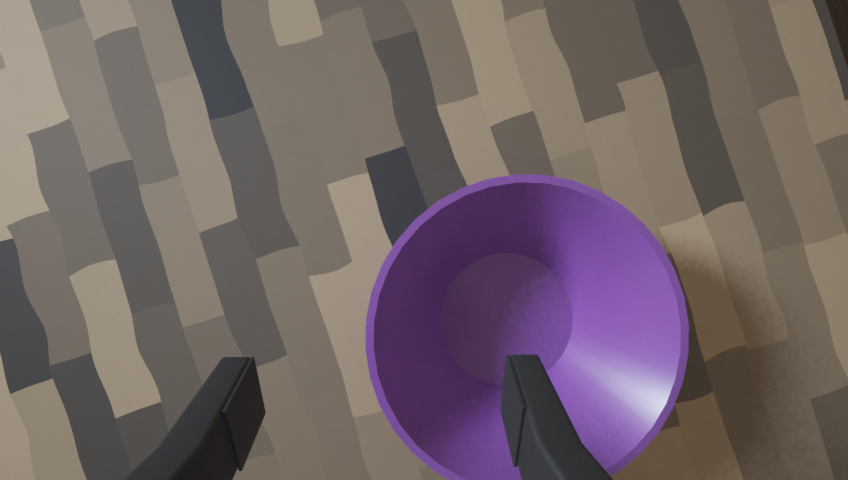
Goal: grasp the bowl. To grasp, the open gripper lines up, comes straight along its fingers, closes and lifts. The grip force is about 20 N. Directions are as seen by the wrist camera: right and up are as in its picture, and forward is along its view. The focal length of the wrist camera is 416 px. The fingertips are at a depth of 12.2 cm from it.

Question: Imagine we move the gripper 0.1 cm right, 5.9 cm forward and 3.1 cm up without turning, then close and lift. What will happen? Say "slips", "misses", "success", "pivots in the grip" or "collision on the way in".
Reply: pivots in the grip

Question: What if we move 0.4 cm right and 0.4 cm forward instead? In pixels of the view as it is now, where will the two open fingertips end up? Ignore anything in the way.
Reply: (280, 381) and (514, 378)

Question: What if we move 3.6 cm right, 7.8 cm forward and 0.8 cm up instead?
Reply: (399, 311) and (546, 310)
